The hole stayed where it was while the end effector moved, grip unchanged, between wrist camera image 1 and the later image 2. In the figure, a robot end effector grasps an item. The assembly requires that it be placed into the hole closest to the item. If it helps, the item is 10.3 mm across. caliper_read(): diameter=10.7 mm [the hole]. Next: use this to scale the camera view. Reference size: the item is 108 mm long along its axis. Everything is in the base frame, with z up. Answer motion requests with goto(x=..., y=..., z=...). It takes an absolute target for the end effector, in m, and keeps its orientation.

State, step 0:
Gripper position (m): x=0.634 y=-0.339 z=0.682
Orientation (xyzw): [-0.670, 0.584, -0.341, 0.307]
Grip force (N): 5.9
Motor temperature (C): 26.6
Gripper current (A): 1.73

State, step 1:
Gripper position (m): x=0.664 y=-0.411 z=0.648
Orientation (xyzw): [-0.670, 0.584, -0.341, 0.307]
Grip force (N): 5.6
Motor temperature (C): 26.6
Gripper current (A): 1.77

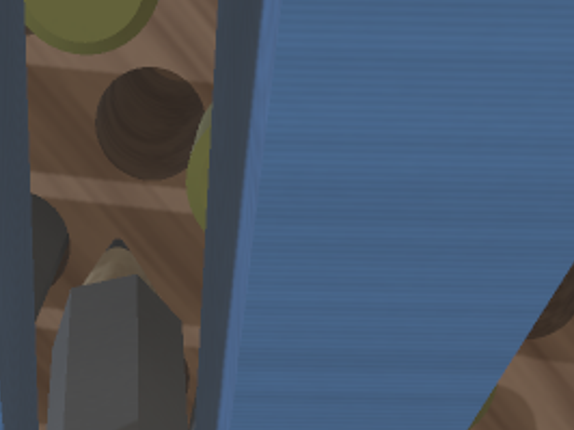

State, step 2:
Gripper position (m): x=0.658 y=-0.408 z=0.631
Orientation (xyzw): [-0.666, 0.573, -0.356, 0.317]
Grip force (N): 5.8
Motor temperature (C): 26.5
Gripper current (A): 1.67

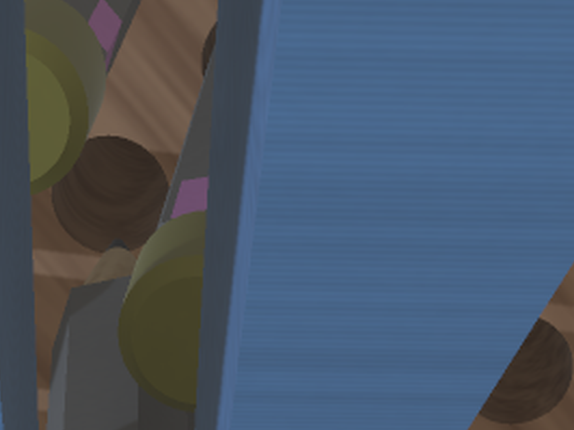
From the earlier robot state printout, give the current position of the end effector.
x=0.658 y=-0.408 z=0.631

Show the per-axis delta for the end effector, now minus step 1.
x=-0.006 y=0.003 z=-0.017
